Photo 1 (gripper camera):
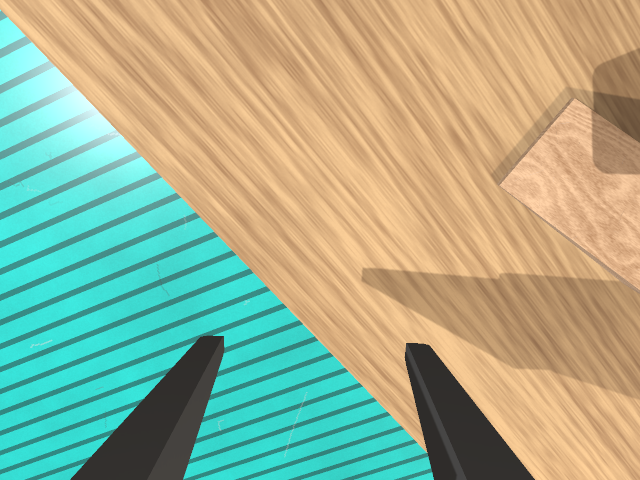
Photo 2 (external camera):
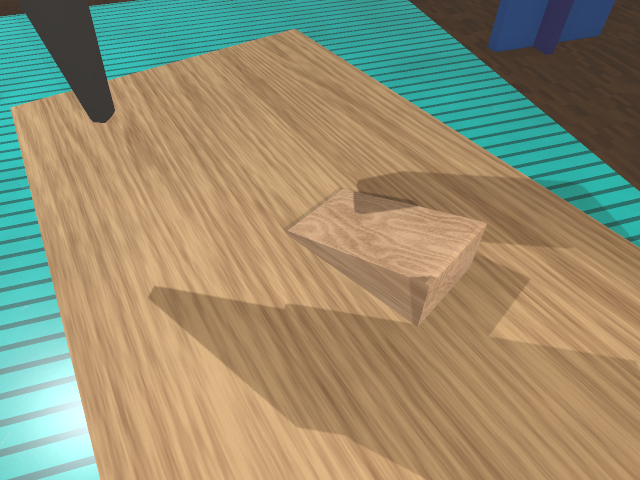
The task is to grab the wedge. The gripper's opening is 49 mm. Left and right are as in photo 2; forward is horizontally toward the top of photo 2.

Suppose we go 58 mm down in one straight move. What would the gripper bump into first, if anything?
Nothing
